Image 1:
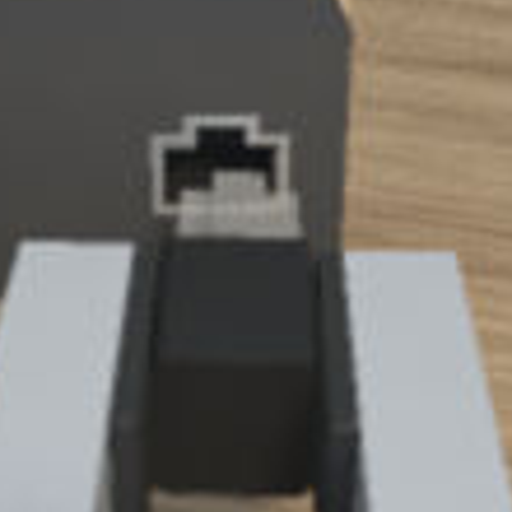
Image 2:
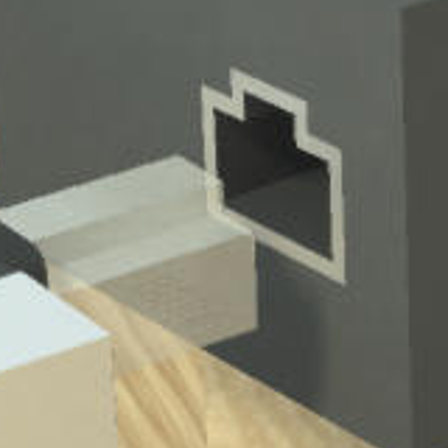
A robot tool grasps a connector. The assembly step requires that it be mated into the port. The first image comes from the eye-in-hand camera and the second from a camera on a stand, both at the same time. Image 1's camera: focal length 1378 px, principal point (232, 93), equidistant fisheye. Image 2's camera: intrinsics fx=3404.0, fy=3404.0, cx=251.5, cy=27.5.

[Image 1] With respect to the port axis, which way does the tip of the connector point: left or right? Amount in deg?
4 deg right
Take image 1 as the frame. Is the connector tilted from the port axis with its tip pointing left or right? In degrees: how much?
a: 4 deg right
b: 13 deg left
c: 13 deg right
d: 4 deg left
a
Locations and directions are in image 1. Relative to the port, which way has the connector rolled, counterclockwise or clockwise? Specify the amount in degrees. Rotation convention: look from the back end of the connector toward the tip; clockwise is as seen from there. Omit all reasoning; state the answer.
0 deg
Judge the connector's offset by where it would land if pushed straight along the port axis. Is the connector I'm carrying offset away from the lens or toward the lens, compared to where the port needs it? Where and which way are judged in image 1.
It's offset away from the lens.
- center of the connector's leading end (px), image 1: (239, 220)
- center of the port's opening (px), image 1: (220, 174)
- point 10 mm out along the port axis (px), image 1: (226, 221)
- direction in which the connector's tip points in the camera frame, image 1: [0.02, -0.41, 0.91]
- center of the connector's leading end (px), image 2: (207, 246)
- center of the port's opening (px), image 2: (272, 183)
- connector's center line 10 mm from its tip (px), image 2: (70, 291)
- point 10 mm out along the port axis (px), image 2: (147, 228)
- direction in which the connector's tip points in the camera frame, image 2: [0.83, -0.24, 0.50]
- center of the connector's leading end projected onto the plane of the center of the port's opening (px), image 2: (288, 216)
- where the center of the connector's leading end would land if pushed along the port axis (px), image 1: (234, 189)
